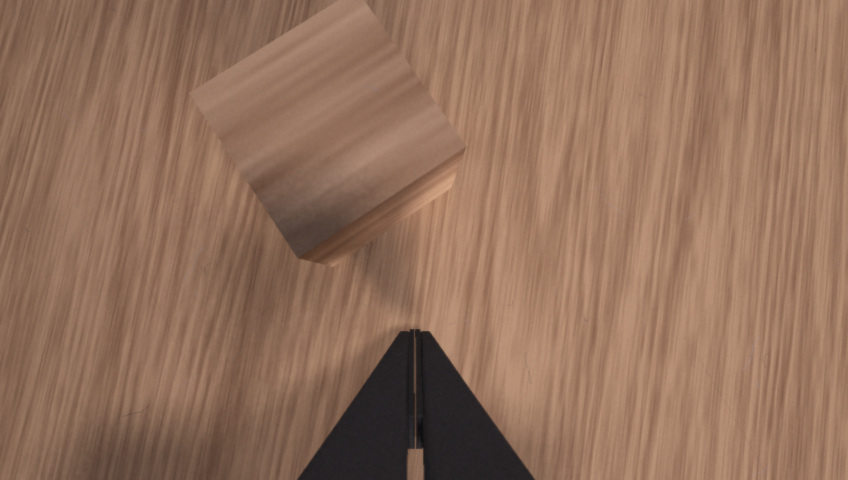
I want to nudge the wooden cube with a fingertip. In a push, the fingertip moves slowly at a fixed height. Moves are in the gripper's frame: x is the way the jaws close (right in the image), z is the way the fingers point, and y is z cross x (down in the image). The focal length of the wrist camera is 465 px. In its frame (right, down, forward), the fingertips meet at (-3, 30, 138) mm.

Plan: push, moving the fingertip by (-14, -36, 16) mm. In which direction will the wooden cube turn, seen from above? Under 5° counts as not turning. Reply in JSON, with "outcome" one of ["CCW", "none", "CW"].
{"outcome": "none"}

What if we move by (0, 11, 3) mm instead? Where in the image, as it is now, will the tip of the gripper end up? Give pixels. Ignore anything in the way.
(415, 369)

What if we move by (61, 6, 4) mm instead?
(609, 349)
